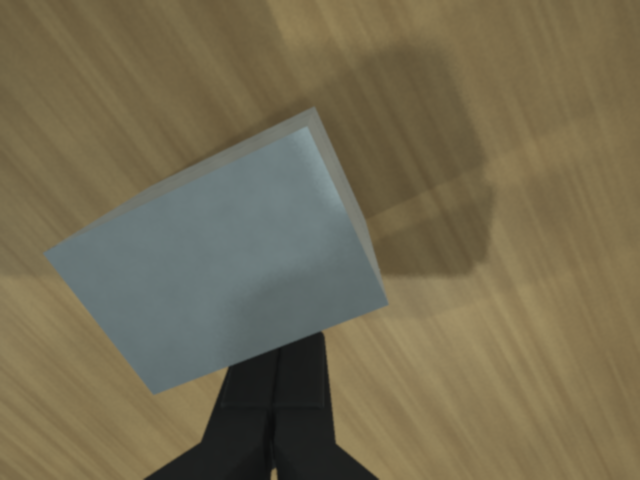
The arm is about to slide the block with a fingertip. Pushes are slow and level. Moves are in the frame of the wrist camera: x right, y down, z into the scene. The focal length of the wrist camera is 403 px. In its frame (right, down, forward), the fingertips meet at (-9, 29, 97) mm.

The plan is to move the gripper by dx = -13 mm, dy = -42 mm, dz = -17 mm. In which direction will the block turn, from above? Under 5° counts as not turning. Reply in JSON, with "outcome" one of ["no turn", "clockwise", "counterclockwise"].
{"outcome": "clockwise"}
